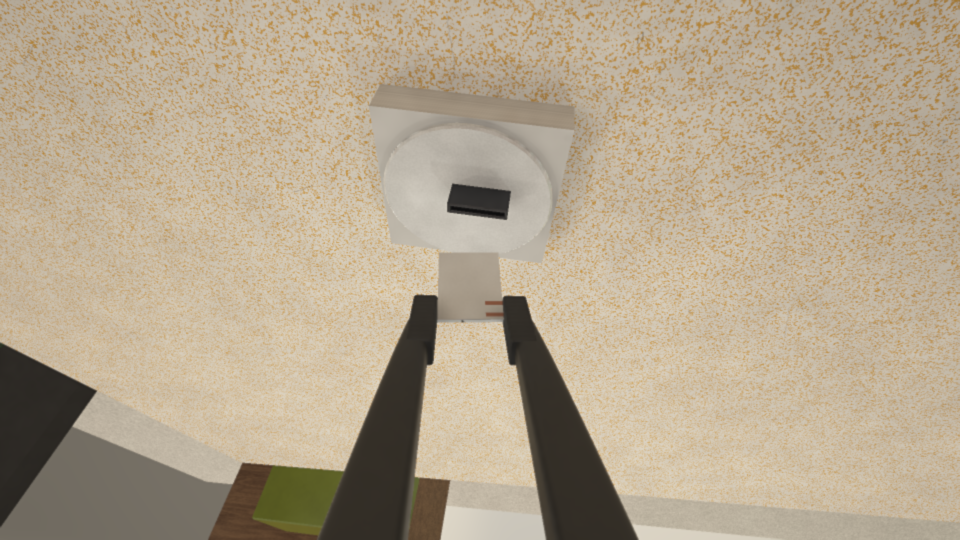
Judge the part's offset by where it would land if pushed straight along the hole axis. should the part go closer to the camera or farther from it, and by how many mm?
farther from the camera, 5 mm

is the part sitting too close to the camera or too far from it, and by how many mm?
too close to the camera, 5 mm

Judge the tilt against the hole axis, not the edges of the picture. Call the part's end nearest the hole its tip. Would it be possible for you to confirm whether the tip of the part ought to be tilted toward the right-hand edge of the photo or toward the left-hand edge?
It ought to be tilted toward the right-hand edge.
